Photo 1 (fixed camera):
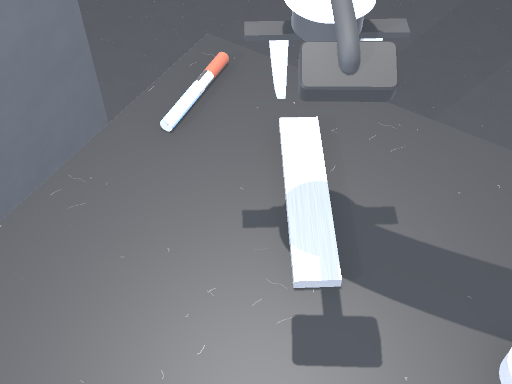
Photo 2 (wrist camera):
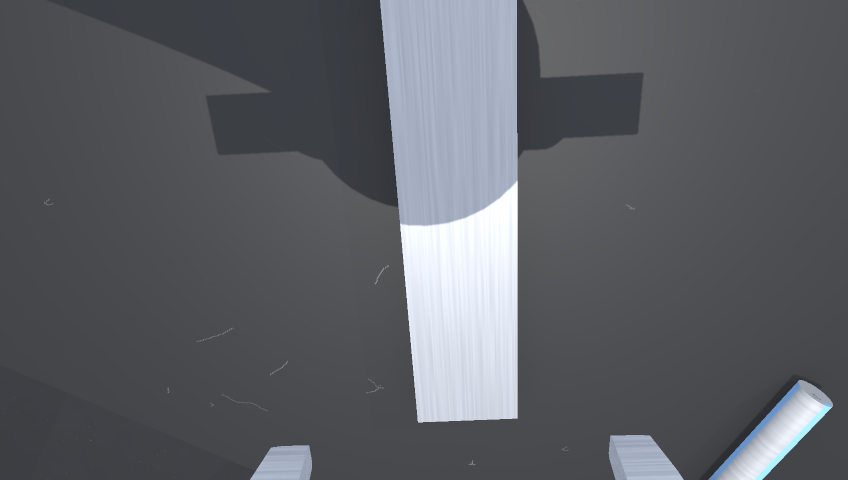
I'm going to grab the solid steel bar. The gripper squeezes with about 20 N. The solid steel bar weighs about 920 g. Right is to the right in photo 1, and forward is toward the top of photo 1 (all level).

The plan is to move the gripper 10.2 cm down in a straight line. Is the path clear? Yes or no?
Yes
